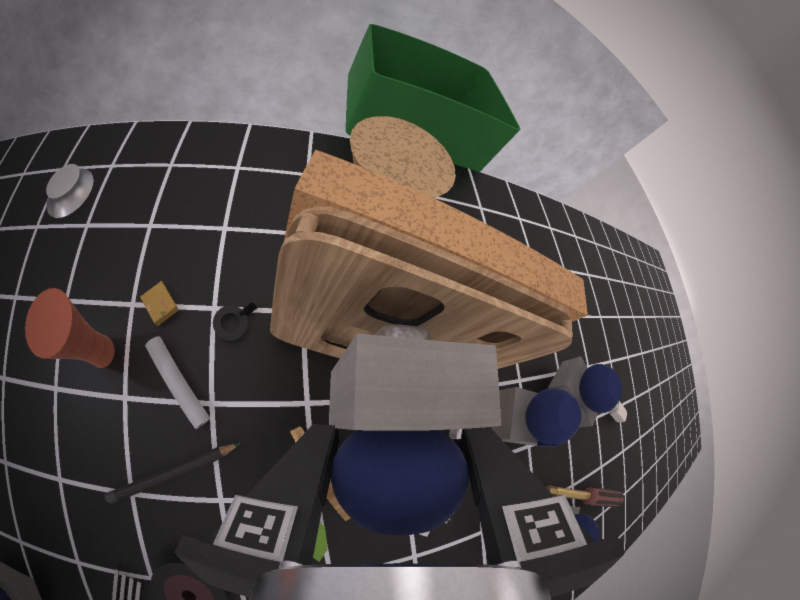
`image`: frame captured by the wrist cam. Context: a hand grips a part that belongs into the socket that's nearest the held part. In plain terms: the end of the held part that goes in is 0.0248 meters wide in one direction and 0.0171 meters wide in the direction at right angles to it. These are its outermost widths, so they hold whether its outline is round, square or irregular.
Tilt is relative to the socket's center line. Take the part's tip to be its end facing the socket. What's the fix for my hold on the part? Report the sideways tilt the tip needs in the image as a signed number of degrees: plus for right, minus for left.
9°
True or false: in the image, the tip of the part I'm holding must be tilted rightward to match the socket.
True
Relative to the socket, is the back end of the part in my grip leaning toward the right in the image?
Yes
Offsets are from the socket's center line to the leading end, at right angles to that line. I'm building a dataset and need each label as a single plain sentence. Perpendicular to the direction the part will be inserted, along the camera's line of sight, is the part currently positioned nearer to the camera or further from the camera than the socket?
It is positioned further from the camera.
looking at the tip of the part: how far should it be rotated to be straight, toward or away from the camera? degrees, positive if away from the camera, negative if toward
+2°
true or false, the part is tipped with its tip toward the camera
true
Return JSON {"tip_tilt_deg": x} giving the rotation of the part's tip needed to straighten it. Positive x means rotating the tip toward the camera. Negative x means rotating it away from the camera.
{"tip_tilt_deg": -2}
